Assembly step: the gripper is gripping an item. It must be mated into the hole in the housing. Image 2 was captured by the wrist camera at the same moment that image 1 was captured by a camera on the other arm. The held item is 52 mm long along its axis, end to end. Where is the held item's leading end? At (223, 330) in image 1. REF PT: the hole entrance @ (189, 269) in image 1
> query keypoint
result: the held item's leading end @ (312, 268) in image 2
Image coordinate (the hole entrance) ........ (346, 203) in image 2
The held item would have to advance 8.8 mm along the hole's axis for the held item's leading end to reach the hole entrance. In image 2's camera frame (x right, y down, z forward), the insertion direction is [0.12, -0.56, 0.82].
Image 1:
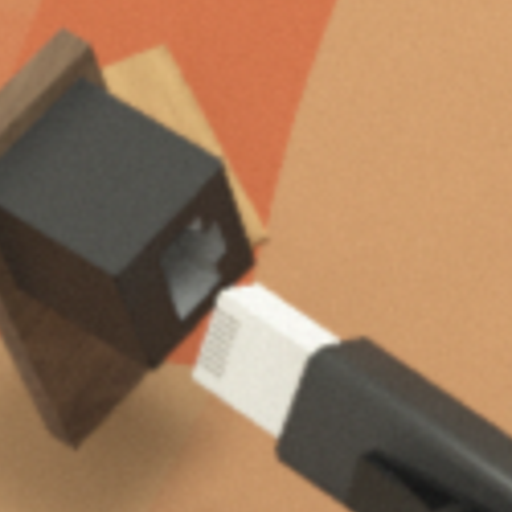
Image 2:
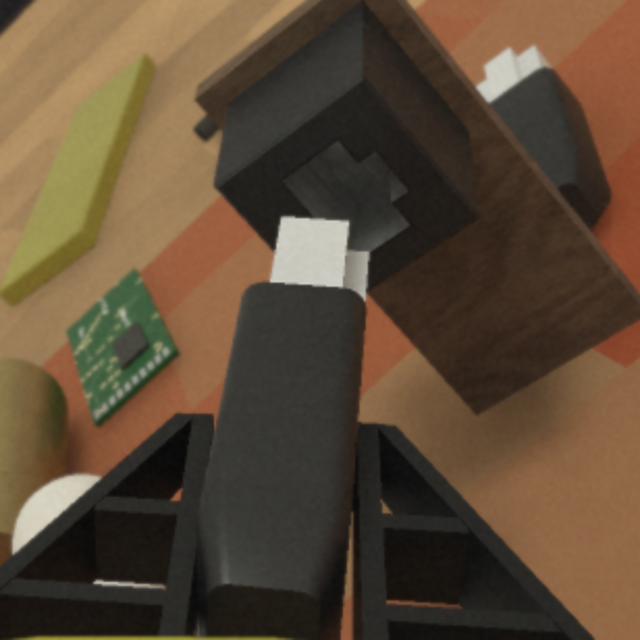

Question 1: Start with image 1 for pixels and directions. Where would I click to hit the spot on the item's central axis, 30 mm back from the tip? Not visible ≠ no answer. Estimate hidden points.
(417, 464)
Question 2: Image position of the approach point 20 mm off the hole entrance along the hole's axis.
(321, 348)
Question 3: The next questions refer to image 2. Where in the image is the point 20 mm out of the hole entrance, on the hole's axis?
(344, 301)
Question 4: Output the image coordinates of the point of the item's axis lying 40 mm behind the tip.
(276, 535)
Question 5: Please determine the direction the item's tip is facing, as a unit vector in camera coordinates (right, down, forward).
[0.15, -0.59, 0.79]
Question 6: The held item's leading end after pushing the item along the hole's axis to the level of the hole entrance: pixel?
(314, 226)
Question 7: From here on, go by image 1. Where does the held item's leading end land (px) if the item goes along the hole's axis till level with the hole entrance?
(166, 294)
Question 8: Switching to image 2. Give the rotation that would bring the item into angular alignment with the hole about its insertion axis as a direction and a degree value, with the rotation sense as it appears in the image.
anticlockwise 41 deg
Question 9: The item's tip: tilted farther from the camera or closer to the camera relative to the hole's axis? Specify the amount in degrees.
Closer, 2°
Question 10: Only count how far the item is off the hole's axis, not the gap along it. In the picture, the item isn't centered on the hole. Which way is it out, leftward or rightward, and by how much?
Leftward, 3.2 mm
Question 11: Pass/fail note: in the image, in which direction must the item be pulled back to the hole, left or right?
Right
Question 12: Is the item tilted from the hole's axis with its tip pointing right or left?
Right
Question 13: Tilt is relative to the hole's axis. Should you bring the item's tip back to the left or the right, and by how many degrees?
The left, 2°
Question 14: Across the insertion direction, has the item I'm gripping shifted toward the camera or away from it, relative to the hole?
It has shifted away from the camera.
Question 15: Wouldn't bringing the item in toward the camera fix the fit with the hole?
Yes
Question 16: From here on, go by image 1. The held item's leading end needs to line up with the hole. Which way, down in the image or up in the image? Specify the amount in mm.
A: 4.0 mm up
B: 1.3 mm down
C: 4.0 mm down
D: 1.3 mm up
A
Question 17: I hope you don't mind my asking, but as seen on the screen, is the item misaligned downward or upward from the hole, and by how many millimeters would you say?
Downward, 4.0 mm
